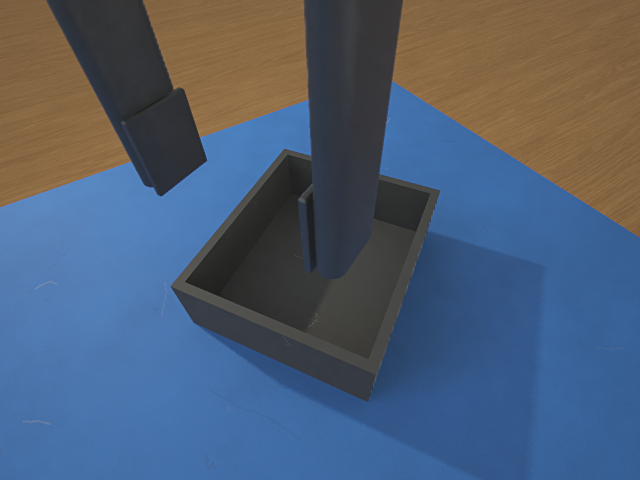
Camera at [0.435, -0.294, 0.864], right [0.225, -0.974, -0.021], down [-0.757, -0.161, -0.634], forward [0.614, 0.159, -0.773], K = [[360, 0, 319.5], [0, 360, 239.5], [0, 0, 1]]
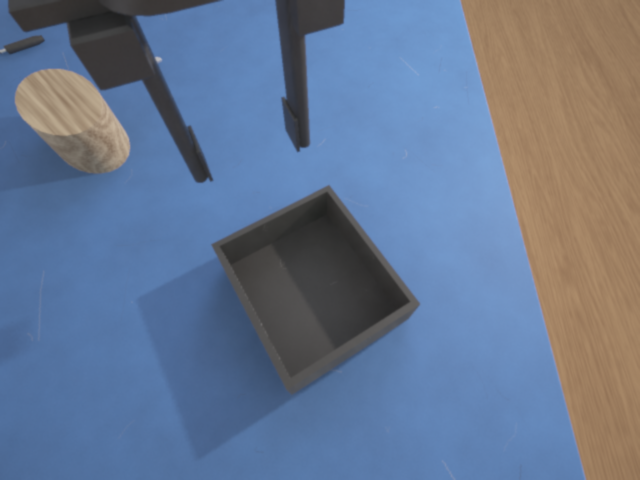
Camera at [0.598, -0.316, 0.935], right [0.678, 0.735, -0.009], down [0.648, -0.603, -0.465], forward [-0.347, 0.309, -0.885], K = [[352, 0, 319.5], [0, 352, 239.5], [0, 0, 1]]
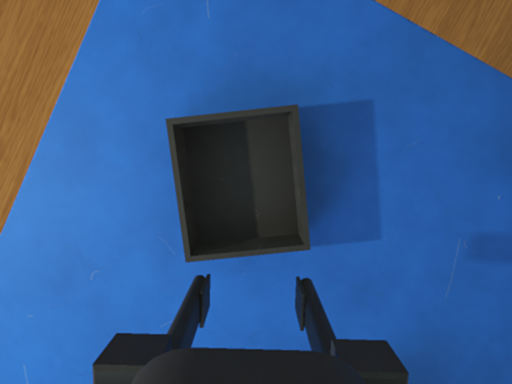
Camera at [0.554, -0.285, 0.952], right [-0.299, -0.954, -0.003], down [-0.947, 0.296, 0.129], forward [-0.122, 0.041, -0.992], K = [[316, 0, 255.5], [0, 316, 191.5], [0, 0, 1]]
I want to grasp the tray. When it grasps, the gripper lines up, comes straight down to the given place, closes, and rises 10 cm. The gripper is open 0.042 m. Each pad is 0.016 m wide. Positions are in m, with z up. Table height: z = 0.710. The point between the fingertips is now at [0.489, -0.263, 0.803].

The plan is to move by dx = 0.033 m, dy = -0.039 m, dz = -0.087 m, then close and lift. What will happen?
It's held firmly, and lifts cleanly.

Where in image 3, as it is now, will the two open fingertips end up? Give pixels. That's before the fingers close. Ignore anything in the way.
[262, 185] and [318, 186]
